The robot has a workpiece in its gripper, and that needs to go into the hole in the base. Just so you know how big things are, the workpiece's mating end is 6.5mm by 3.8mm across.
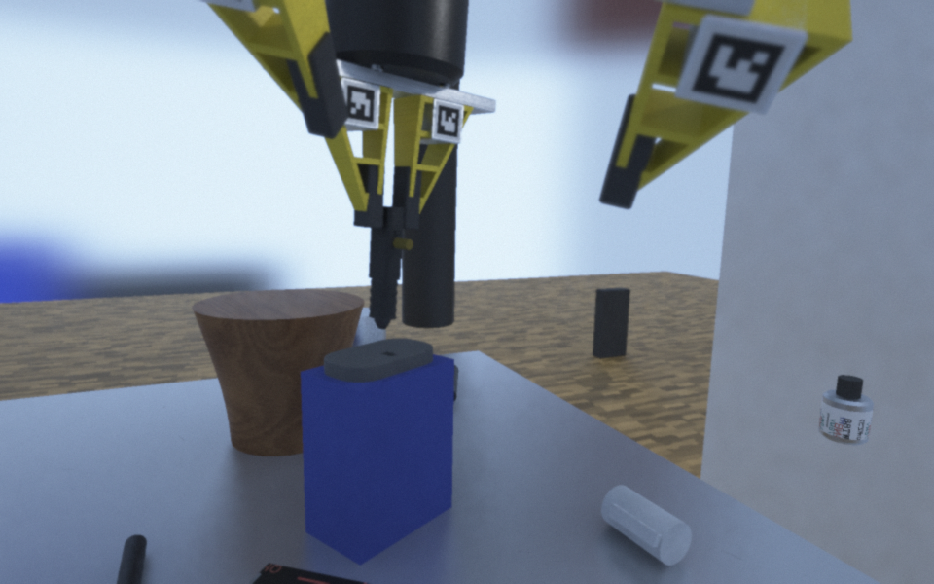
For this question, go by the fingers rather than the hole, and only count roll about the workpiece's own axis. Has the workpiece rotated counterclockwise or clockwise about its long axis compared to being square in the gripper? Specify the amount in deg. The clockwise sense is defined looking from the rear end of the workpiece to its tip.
Hard to tell from this view: somewhere between 2 degrees counterclockwise and 34 degrees counterclockwise. A closer look or another angle would help.
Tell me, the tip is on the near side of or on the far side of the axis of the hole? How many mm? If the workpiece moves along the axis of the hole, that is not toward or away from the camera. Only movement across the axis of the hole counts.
far side, 1 mm
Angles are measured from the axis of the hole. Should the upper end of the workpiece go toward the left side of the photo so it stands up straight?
Yes
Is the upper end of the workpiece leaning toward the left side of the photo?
No
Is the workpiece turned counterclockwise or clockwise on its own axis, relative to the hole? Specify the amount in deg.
Unclear from this view: probably between 28 degrees clockwise and 4 degrees counterclockwise. A closer look or another angle would help.
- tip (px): (381, 328)
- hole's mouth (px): (389, 353)
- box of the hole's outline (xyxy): [379, 351, 398, 356]
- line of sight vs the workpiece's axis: 77 degrees
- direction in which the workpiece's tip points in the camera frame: [-0.07, 0.99, 0.15]
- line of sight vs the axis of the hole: 74 degrees
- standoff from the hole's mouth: 11 mm
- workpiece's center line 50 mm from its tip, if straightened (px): (381, 215)
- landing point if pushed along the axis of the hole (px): (382, 353)
